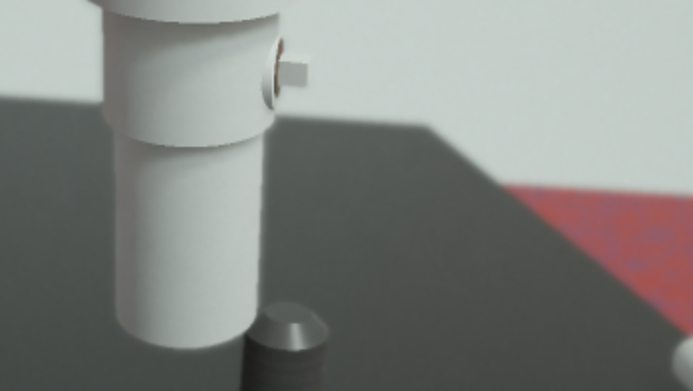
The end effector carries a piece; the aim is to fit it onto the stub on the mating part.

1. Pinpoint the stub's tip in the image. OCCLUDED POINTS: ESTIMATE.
(288, 312)

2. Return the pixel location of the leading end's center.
(186, 311)

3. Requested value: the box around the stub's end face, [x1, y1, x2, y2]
[264, 301, 312, 323]

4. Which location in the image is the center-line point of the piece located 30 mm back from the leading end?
(190, 39)

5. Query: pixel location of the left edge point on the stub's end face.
(264, 310)

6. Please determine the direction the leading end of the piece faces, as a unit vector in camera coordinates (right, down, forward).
[-0.05, 0.93, 0.35]

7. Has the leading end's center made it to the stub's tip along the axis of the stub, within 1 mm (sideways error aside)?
Yes

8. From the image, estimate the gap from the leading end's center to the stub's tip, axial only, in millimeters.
1 mm

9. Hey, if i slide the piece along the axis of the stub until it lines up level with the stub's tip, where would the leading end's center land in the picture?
(185, 318)

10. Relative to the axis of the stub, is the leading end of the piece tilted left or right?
Right

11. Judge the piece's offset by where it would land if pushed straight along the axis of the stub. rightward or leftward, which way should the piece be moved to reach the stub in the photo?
rightward

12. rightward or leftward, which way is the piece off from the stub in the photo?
leftward

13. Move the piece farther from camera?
Yes

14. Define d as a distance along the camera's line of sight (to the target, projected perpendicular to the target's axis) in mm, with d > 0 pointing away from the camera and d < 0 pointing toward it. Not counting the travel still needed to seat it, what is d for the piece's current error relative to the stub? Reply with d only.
-3

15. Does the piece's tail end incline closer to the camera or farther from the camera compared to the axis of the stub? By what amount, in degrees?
Closer, 5°

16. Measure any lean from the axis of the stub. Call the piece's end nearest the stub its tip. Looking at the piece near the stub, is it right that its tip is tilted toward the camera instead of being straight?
No
